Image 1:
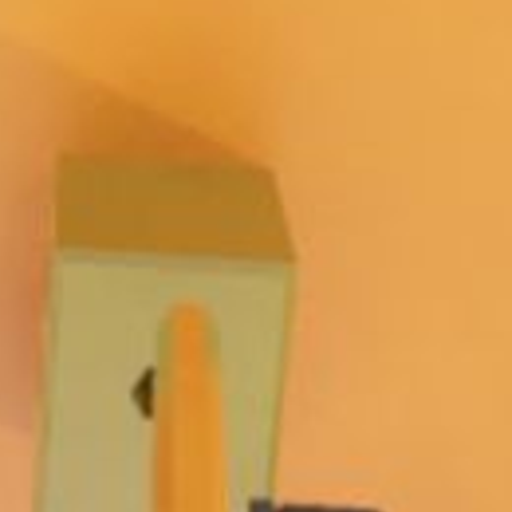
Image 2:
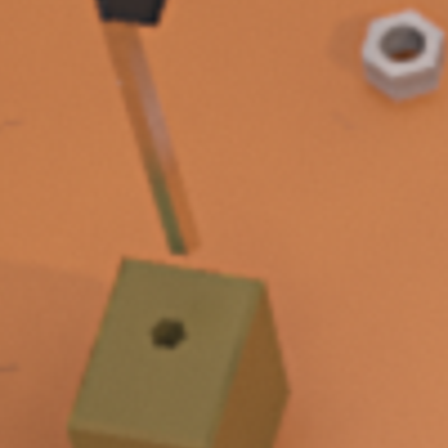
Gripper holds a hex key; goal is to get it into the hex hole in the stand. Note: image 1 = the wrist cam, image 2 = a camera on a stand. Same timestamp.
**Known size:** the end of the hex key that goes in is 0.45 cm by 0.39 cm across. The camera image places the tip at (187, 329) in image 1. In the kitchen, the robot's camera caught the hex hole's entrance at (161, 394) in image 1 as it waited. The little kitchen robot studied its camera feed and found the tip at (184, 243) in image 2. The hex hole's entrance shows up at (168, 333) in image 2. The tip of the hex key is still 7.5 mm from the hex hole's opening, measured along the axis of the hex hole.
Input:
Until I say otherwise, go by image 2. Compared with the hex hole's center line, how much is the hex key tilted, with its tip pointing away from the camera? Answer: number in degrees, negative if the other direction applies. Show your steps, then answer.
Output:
Tip at (184, 243)
30 mm back along its center line: (135, 81)
If it were straight, that would be at (144, 85)
The difference has a component of 5.7 px farther from the camera
At about 7.04 px/mm, that's 5.7 / 7.04 = 0.8 mm
Its rear end leans asin(0.8 / 30) = 2° that way, so its tip points closer to the camera
Final answer: -2

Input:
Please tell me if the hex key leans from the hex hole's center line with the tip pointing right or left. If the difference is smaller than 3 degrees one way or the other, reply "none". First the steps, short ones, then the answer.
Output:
Tip at (184, 243)
30 mm back along its center line: (135, 81)
If it were straight, that would be at (144, 85)
The difference has a component of 8.0 px left
At about 8.83 px/mm, that's 8.0 / 8.83 = 0.9 mm
Its rear end leans asin(0.9 / 30) = 2° that way, so its tip points right
Final answer: none

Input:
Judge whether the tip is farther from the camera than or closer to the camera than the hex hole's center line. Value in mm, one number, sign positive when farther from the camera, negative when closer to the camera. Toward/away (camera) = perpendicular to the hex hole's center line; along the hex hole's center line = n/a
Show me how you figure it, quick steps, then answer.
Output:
Image 2: tip at (184, 243), hex hole at (168, 333)
Image 1: tip at (187, 329), hex hole at (161, 394)
Let g be the gap along the axis, d the offset away from image 2's camera, and s the offset to the right in image 2
s ≈ 4.5 mm
In image 2 it looks 9.8 mm out along the axis: 0.59 g + 0.81 d - 0.01 s = 9.8
In image 1 it looks -4.3 mm out along the axis: 0.38 g - 0.88 d - 0.28 s = -4.3
Solving: g = 7.5 mm, d = 6.7 mm
Final answer: 6.7

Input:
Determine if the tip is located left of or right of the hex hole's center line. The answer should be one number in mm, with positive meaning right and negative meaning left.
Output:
4.5
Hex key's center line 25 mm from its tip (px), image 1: (189, 473)
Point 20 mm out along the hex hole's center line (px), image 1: (171, 511)
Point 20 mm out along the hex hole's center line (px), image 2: (142, 233)
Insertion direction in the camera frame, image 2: [0.00, 0.42, 0.91]
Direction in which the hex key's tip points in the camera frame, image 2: [0.04, 0.44, 0.90]
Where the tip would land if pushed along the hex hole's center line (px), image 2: (193, 281)
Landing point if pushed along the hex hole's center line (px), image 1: (183, 292)
